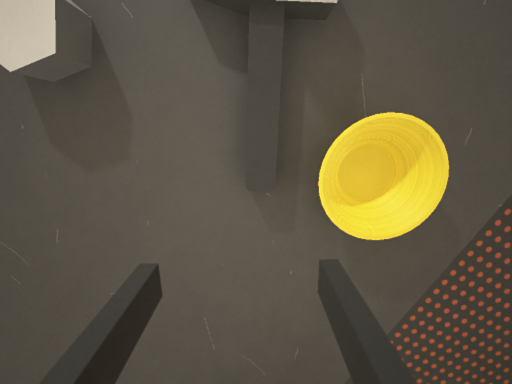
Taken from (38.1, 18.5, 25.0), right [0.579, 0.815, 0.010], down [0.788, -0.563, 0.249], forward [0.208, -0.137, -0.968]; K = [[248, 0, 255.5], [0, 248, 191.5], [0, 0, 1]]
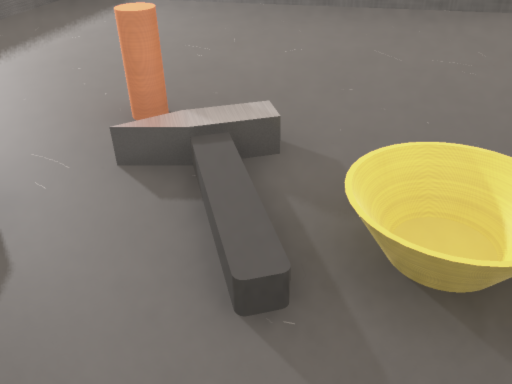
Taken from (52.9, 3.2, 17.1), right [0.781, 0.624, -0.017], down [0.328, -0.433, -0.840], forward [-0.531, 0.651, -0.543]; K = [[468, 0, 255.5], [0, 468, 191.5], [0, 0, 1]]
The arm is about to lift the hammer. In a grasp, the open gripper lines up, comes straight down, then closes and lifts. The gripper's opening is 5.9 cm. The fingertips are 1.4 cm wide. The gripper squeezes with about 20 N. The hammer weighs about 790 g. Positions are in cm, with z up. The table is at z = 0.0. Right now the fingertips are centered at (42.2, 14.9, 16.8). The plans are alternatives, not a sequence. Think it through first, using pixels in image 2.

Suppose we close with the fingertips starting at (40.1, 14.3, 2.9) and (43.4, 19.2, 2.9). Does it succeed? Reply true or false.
Open fingertips: (195, 255) and (313, 231)
Their height above the table: 2.9 cm
Way in: clear.
Between the pads: nothing. They close 0.5 cm short of it.
Answer: false

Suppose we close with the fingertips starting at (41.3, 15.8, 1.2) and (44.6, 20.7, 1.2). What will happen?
Open fingertips: (236, 274) and (345, 250)
Their height above the table: 1.2 cm
Way in: a finger hits the bowl at (358, 214).
Answer: A finger hits the bowl on the way in.
